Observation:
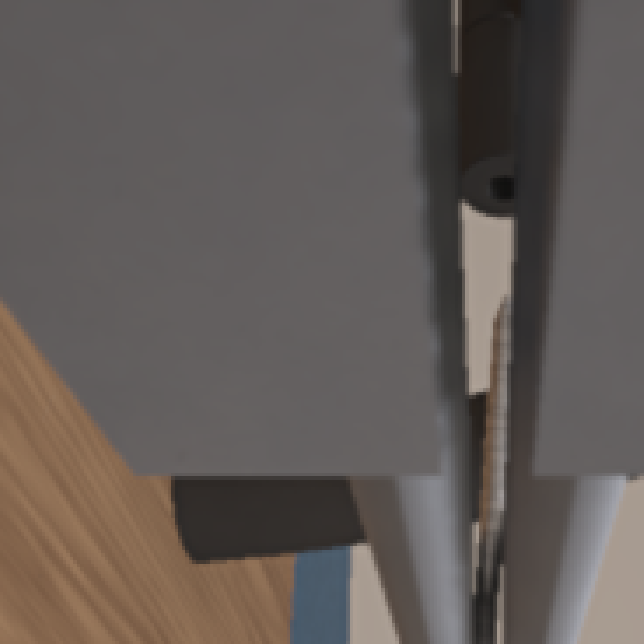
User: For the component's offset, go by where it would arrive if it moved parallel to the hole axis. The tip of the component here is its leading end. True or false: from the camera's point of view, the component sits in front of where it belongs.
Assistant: True
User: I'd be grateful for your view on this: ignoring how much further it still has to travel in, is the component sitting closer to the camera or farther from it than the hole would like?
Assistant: closer
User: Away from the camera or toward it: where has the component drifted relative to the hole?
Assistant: Toward it
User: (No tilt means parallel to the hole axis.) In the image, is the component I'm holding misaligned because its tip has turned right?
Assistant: Yes
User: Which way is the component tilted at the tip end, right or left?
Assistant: Right
